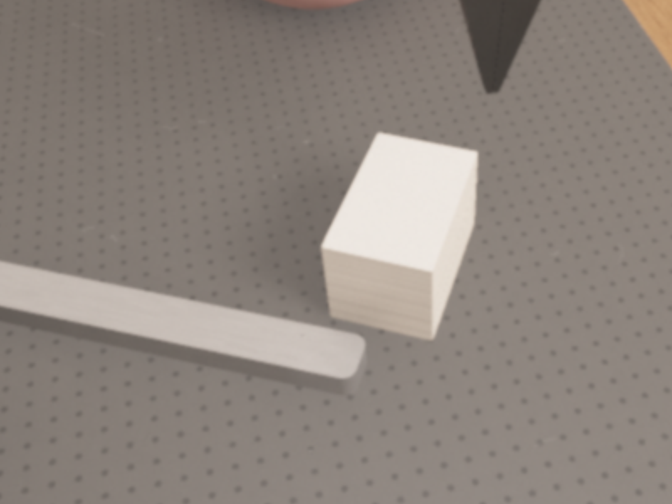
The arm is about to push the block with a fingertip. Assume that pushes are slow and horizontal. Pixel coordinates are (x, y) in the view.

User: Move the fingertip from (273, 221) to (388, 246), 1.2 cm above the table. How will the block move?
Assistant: It slides along with almost no turn.
